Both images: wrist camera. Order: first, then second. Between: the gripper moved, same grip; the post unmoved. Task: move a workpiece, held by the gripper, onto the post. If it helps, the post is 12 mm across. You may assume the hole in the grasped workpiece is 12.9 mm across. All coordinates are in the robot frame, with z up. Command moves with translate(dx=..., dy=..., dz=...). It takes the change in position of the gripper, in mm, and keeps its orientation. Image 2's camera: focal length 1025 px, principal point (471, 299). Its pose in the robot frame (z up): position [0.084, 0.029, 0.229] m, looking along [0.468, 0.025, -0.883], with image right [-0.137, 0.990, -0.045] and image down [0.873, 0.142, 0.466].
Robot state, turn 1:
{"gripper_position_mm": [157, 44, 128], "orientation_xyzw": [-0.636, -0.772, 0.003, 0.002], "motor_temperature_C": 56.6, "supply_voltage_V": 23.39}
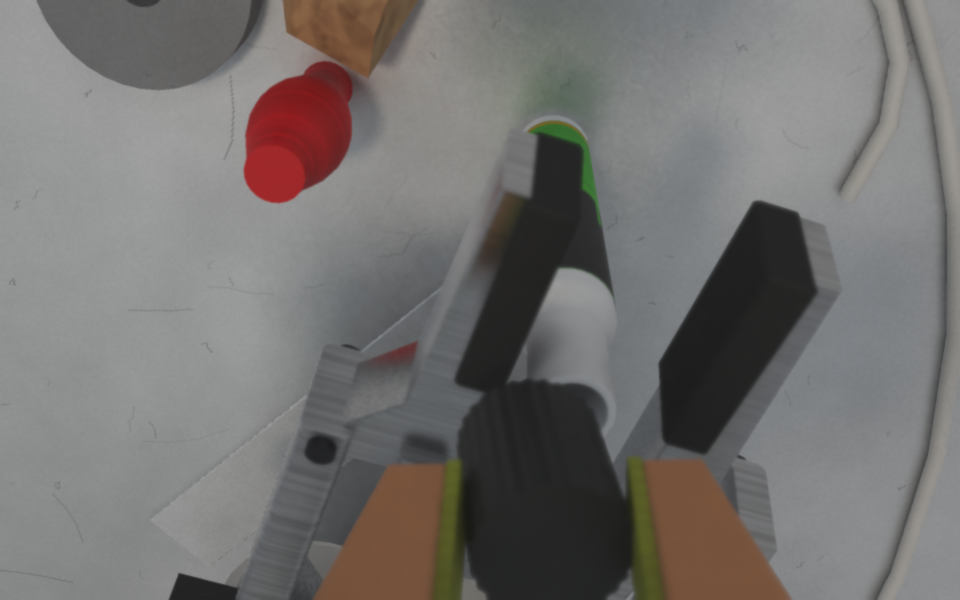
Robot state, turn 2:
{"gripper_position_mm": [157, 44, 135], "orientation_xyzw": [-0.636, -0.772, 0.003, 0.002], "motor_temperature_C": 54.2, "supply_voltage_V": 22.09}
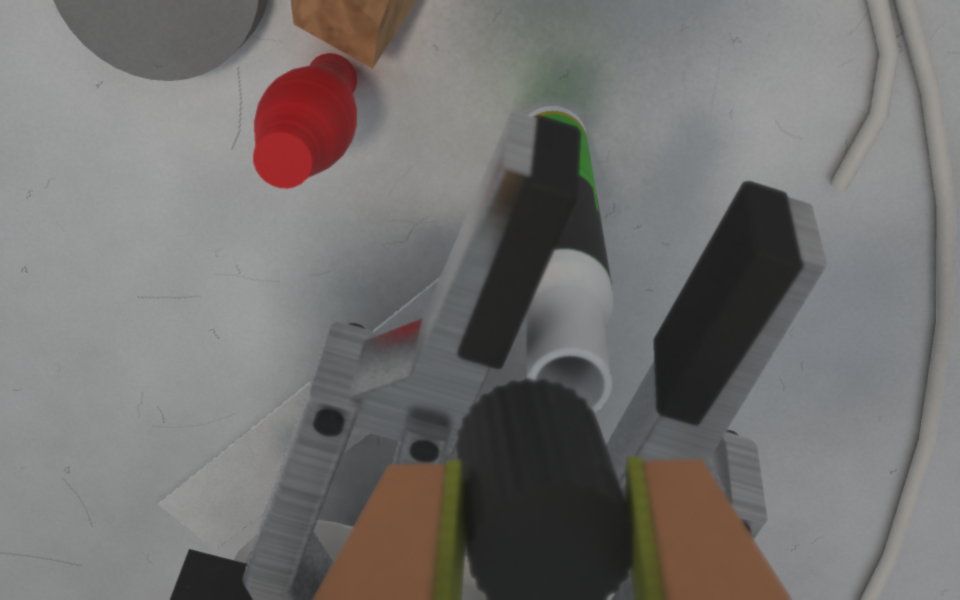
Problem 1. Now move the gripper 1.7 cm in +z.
translate(dx=0, dy=0, dz=17)
